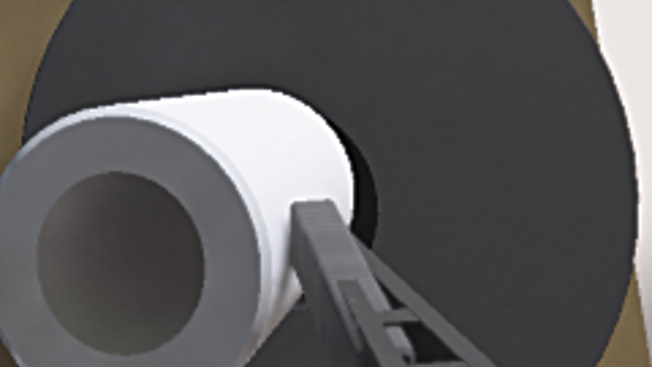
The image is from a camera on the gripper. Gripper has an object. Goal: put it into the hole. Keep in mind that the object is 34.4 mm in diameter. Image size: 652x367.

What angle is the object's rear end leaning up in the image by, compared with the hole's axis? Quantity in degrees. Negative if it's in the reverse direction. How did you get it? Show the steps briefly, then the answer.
Tip at [255, 187]
50 mm back along its center line: [194, 221]
If it were straight, that would be at [305, 213]
The difference has a component of 9.7 px down in the image
At about 7.41 px/mm, that's 9.7 / 7.41 = 1.3 mm
Its rear end leans asin(1.3 / 50) = 1° that way, so its tip points up in the image
Answer: -1
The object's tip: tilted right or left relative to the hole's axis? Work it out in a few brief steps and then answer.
Tip at [255, 187]
50 mm back along its center line: [194, 221]
If it were straight, that would be at [305, 213]
The difference has a component of 108.7 px left
At about 7.1 px/mm, that's 108.7 / 7.1 = 15.3 mm
Its rear end leans asin(15.3 / 50) = 18° that way, so its tip points right
Answer: Right
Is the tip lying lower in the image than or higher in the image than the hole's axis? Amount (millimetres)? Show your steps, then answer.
Tip at [255, 187], hole at [278, 205]
Gap along the axis ≈ 16.8 mm
Pushed straight in, it lands at [243, 181]
Its miss has a component of 23.6 px up in the image
Scale that way ≈ 5.44 px/mm
Offset = 23.6 / 5.44 = 4.3 mm
Answer: Higher, 4.3 mm
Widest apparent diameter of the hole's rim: 209 px
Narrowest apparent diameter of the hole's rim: 197 px
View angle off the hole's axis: 10 deg
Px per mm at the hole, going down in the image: 5.5
